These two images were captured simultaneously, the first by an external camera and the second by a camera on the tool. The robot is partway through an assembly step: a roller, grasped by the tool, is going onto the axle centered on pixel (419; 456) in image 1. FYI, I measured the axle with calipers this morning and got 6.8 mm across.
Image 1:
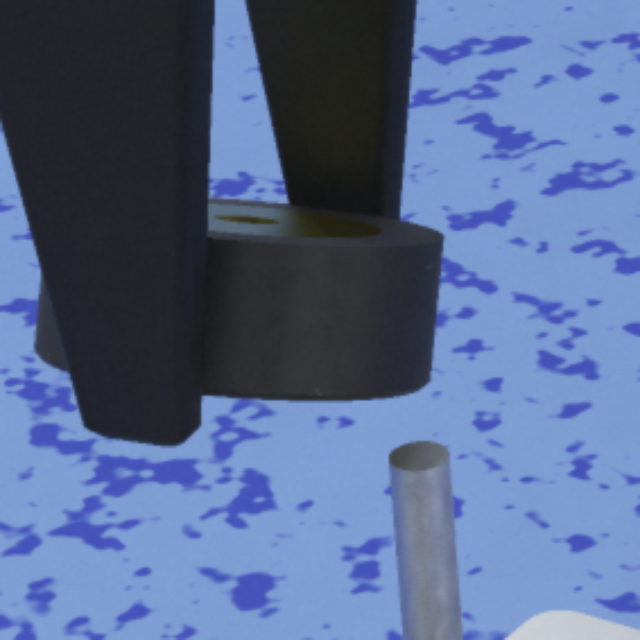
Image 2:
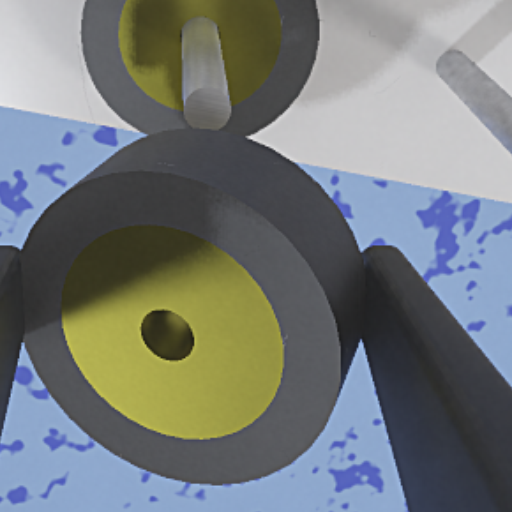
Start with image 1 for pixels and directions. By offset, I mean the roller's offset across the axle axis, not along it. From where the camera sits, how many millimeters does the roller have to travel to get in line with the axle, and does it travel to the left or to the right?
20 mm, to the right
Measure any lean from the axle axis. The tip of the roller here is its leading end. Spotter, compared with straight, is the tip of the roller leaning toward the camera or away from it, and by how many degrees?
Toward the camera, 19.6°
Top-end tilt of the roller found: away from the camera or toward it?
The top end is tilted 19.6° away from the camera.
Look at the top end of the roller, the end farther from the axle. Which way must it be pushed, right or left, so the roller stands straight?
Left
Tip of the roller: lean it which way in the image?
Right
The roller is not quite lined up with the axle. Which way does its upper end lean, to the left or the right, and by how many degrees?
To the right, 10.2°
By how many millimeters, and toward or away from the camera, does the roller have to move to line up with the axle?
10 mm toward the camera.
